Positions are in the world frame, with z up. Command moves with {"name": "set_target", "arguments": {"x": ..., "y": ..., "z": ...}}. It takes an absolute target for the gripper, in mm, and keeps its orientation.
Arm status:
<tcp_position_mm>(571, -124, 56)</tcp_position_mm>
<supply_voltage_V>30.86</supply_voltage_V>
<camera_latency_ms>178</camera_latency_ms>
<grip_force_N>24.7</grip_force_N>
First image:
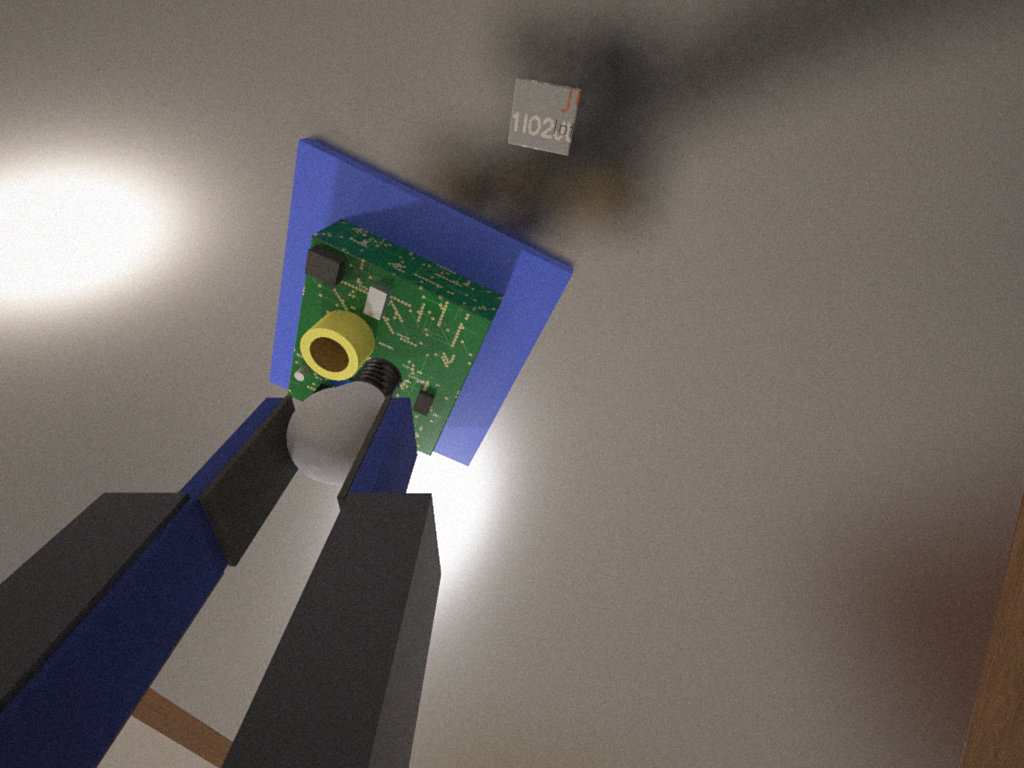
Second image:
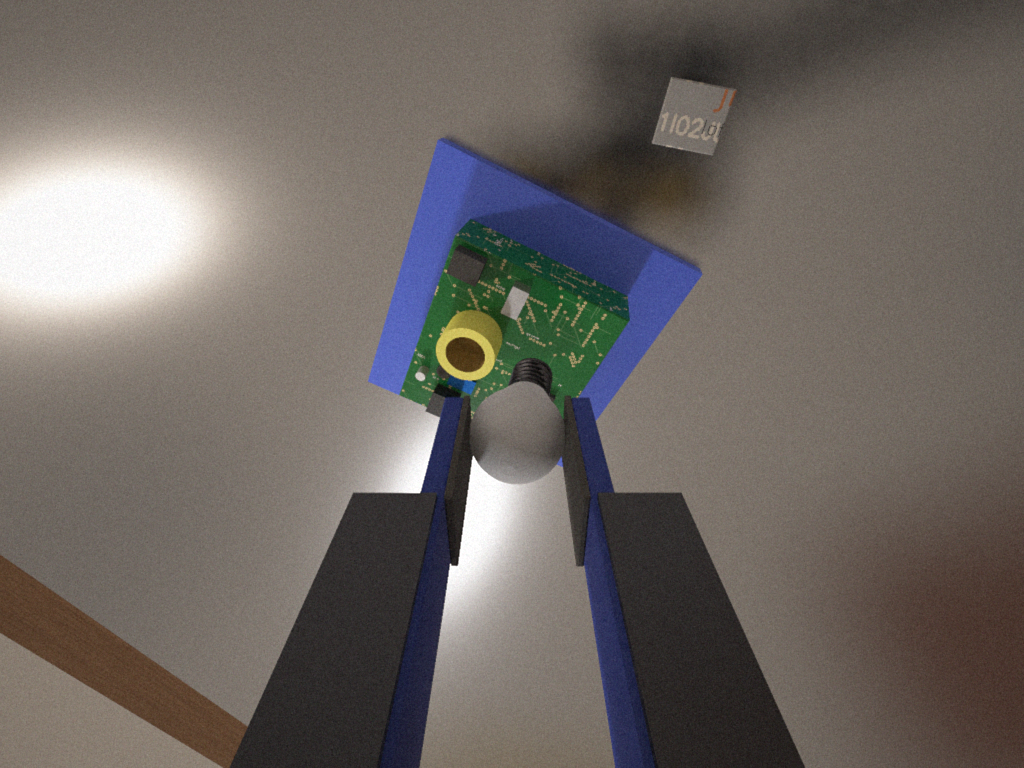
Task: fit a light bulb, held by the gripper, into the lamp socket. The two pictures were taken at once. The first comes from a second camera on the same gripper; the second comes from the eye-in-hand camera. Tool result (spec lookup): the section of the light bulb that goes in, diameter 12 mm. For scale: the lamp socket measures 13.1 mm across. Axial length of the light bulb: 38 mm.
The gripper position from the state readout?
(571, -124, 56)
